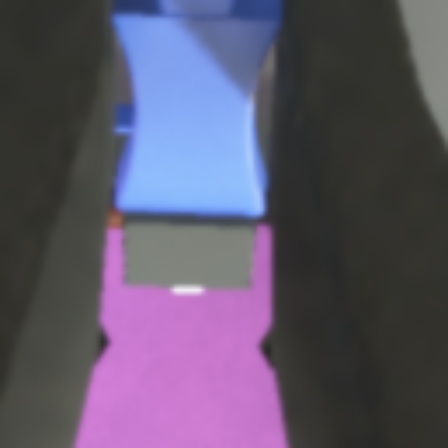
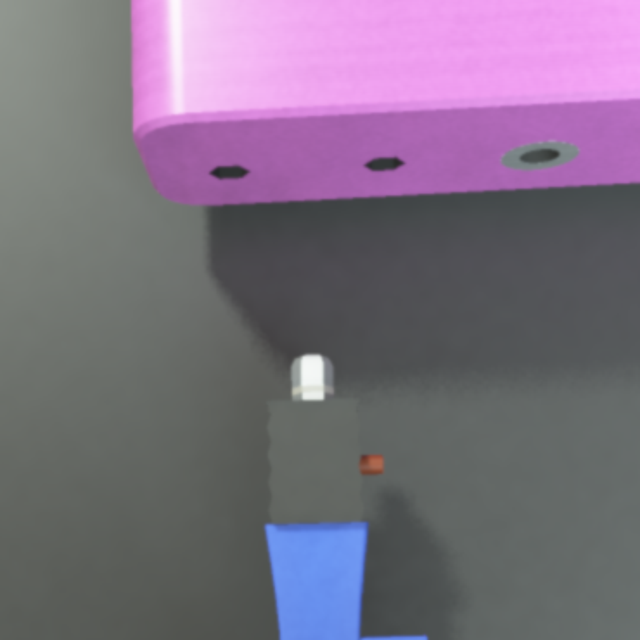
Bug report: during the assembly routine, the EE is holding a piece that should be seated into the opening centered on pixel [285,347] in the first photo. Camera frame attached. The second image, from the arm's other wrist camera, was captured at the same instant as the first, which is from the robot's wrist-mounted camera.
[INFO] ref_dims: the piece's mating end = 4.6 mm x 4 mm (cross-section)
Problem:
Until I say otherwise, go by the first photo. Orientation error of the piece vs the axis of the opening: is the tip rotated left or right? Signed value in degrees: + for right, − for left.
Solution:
-1.3

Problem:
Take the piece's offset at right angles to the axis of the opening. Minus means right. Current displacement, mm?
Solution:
9 mm

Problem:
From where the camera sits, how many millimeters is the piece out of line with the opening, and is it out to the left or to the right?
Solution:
9 mm, to the left

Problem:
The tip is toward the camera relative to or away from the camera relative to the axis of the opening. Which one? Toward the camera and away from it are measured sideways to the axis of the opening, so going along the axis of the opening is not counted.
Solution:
toward

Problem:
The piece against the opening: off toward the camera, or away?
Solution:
toward the camera

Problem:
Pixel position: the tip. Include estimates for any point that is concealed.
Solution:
[187, 271]

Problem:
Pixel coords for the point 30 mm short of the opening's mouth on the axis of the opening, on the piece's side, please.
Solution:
[295, 225]

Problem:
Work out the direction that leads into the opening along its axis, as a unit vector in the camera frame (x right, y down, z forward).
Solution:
[0.01, 0.49, 0.87]

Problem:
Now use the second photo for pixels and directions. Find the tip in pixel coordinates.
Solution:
[311, 358]

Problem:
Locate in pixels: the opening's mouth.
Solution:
[229, 172]

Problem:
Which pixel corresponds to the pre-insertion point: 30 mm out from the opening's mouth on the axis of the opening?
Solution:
[238, 424]

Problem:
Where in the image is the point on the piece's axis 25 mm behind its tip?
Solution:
[318, 588]

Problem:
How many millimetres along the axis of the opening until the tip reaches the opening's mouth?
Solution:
23 mm

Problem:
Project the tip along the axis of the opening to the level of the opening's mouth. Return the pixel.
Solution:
[301, 163]

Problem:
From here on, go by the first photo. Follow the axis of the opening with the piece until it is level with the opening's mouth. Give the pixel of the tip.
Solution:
[190, 361]
